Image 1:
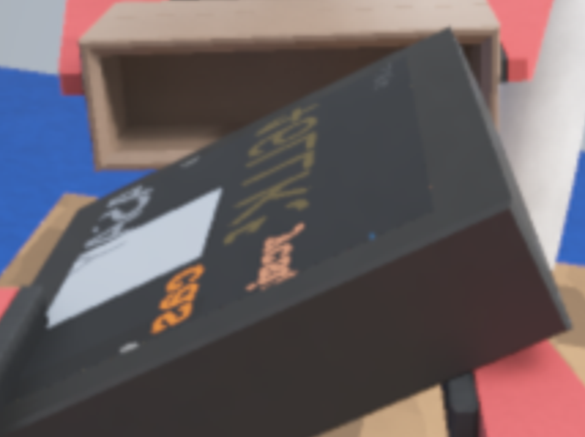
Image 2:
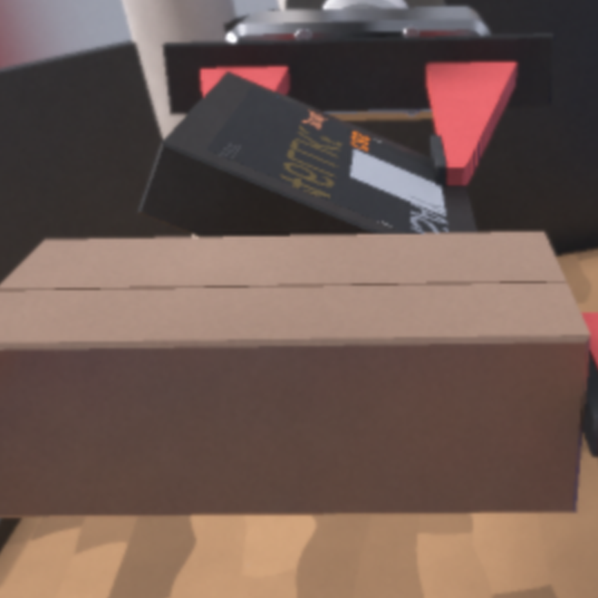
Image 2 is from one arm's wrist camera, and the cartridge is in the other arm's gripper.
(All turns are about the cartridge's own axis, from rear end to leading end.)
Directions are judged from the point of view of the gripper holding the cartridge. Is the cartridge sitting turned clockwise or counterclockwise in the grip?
counterclockwise
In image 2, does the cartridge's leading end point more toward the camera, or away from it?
toward
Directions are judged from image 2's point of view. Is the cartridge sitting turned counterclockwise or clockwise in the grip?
clockwise
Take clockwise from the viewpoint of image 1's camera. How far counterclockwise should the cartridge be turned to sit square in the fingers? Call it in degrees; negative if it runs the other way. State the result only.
-25
